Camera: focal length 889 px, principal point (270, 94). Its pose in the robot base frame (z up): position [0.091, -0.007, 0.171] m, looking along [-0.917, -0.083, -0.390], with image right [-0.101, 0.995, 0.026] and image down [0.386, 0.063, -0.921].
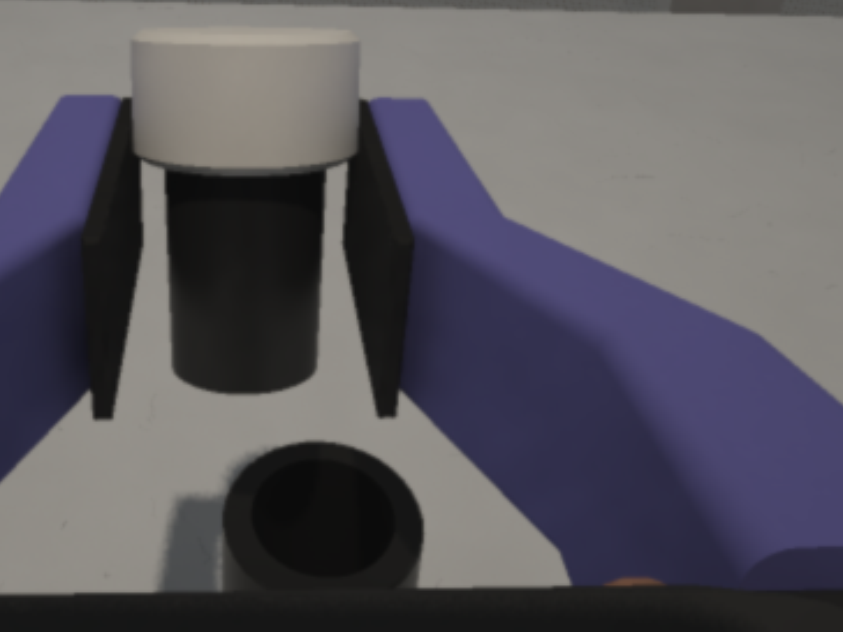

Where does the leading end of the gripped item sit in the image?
(244, 362)
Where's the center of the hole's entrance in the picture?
(323, 514)
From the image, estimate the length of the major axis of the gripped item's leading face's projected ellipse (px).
145 px
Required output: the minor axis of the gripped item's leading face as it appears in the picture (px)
59 px
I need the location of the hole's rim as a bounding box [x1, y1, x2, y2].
[251, 459, 394, 577]
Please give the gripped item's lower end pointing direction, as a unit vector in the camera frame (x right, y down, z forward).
[-0.01, 0.99, 0.11]
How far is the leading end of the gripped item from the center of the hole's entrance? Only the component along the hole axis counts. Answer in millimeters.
26 mm
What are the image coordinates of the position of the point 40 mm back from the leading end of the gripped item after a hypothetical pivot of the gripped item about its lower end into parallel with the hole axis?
(250, 53)
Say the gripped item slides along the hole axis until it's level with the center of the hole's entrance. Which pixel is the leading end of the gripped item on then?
(242, 519)
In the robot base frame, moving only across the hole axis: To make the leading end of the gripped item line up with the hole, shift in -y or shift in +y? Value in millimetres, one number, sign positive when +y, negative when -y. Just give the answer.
11
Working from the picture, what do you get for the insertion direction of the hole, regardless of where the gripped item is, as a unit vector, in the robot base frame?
[0.00, 0.00, -1.00]
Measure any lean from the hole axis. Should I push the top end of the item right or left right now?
Right
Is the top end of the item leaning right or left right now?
Left
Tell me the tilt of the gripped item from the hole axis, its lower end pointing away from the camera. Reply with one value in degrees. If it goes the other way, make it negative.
-17
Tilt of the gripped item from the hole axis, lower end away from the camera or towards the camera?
towards
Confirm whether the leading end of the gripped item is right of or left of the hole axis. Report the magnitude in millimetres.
left, 11 mm
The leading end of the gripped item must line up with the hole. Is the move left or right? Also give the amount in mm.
right, 11 mm
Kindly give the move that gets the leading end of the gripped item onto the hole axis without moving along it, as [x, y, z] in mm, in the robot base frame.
[-2.1, 10.6, 0.0]
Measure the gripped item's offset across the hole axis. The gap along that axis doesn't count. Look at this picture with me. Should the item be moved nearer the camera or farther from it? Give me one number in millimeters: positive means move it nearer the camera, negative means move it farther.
-2 mm
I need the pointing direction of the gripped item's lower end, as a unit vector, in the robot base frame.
[0.29, 0.05, -0.96]
